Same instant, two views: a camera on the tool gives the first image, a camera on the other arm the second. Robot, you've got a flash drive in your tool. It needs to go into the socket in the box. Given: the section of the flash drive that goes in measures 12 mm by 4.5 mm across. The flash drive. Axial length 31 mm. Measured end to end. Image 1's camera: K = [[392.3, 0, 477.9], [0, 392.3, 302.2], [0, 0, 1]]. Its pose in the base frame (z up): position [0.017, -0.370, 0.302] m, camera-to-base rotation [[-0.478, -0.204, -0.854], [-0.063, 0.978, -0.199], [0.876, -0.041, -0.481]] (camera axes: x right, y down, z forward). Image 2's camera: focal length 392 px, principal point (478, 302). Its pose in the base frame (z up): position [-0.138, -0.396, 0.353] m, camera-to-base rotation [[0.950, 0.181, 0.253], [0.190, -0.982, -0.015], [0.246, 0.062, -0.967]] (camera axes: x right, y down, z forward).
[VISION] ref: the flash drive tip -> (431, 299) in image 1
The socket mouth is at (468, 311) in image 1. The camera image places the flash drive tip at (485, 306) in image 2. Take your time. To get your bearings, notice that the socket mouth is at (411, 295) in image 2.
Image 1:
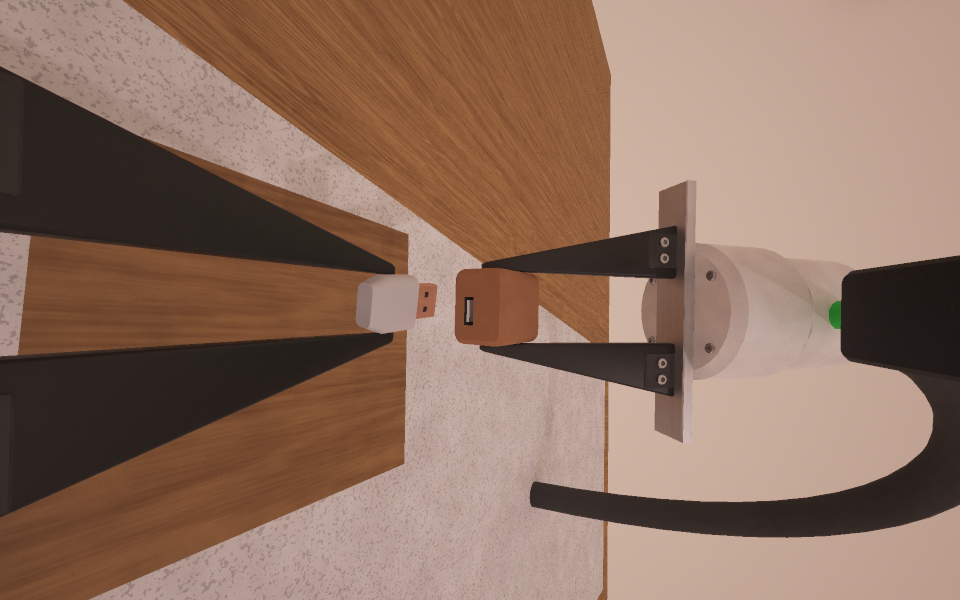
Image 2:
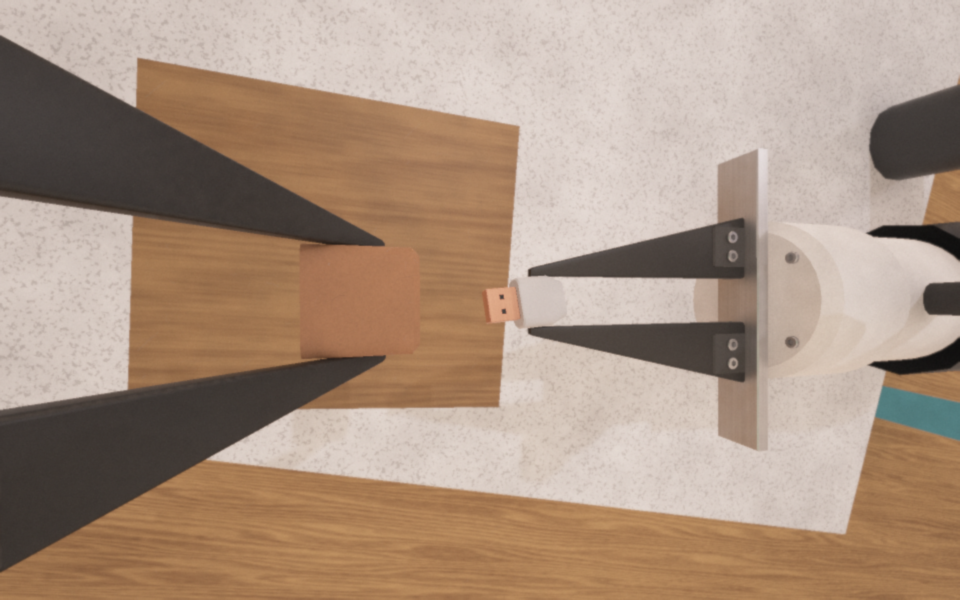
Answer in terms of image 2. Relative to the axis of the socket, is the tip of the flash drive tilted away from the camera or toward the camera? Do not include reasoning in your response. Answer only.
Toward
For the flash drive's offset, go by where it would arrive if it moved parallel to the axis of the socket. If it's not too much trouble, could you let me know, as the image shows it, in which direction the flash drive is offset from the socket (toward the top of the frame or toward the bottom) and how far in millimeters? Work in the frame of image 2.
Toward the bottom of the frame, 4.2 mm
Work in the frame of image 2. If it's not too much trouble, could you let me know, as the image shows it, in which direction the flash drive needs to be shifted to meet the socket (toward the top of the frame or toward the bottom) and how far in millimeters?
Toward the top of the frame, 4.2 mm
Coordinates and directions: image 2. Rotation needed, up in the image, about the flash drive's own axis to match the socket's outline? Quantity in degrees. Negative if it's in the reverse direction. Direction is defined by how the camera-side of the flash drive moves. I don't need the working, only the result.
-10.7
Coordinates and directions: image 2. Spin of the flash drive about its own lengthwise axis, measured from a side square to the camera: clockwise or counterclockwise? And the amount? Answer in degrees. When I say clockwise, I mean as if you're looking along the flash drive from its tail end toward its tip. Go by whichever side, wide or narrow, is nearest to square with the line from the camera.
7.9° clockwise
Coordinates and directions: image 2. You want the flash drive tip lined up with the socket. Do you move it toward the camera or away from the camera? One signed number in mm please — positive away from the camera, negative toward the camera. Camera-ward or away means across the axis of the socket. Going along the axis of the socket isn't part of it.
1.5
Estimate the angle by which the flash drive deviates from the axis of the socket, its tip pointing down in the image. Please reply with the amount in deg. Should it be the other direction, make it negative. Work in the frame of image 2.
4.7
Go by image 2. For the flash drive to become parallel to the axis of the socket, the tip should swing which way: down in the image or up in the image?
Up
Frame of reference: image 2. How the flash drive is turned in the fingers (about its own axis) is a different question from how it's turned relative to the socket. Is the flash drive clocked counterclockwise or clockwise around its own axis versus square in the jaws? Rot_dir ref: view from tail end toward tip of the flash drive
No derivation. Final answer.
Clockwise
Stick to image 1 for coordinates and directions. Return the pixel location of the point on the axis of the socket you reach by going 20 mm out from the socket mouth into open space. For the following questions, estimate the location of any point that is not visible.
(439, 311)
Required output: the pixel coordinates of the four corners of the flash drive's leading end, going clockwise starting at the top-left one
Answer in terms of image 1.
(429, 282), (438, 284), (434, 316), (425, 314)
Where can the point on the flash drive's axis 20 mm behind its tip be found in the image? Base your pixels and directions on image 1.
(391, 303)
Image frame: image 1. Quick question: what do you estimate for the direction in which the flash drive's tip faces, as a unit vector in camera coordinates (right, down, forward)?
[0.57, -0.06, 0.82]
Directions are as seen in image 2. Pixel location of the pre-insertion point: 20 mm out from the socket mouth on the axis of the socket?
(467, 295)
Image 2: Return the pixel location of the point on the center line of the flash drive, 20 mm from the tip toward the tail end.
(535, 301)
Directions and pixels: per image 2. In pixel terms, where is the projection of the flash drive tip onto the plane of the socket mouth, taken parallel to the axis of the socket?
(412, 307)
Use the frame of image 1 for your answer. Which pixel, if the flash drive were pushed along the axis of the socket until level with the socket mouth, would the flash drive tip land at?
(471, 301)
